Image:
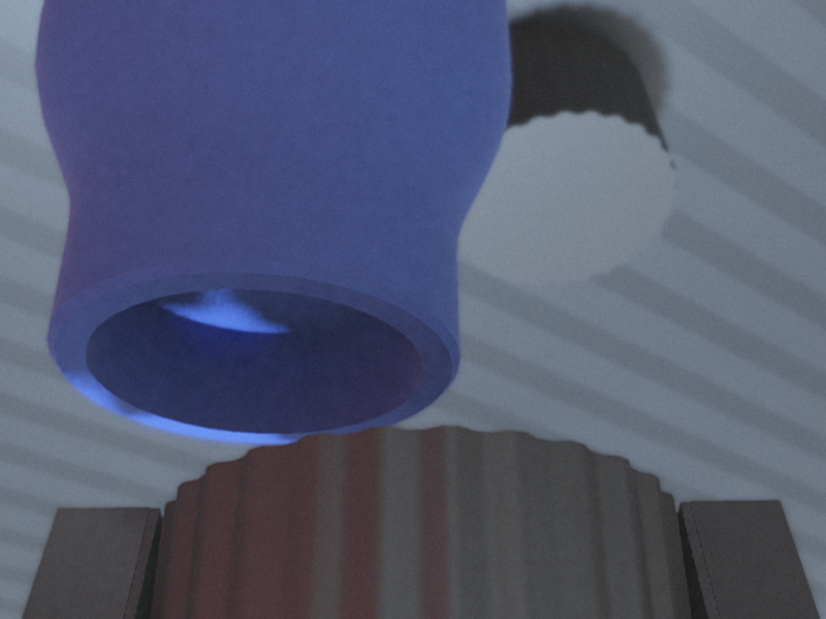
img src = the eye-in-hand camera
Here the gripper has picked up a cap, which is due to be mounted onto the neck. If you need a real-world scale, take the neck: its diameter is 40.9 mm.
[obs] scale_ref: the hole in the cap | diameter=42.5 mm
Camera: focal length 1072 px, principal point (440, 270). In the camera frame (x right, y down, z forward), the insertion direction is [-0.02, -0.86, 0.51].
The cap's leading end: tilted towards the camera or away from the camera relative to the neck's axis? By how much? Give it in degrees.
2 degrees away
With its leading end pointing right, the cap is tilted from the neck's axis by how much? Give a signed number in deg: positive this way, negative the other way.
0
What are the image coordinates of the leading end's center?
(421, 530)
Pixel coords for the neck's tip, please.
(258, 371)
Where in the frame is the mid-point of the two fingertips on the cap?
(421, 555)
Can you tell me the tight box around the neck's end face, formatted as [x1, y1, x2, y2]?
[55, 273, 451, 442]
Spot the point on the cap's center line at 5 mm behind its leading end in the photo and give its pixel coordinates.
(421, 583)
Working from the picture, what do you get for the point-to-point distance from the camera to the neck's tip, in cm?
11.0 cm
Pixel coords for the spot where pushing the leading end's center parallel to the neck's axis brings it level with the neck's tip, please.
(420, 375)
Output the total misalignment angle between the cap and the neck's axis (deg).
2
